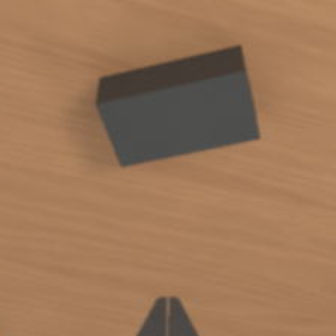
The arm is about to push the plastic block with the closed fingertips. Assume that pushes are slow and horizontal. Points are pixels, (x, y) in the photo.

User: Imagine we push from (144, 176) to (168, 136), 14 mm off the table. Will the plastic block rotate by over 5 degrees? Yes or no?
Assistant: Yes
